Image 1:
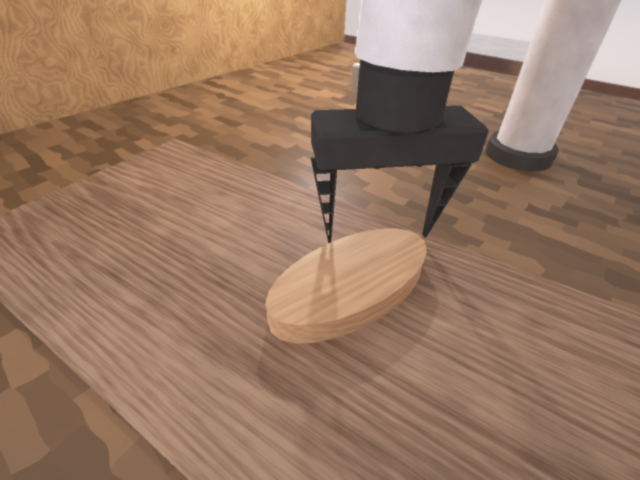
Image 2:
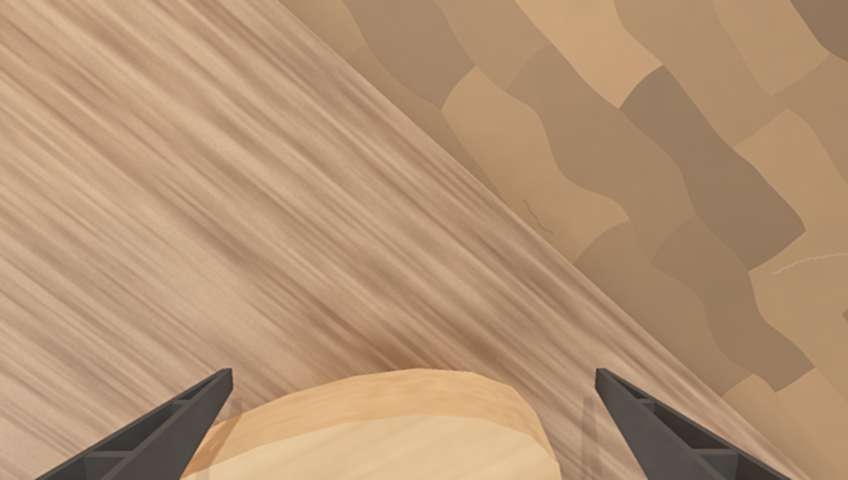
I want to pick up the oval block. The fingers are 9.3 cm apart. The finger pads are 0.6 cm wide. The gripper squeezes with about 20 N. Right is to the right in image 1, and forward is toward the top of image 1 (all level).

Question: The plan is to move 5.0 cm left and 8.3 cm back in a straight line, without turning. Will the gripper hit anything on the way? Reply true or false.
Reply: true
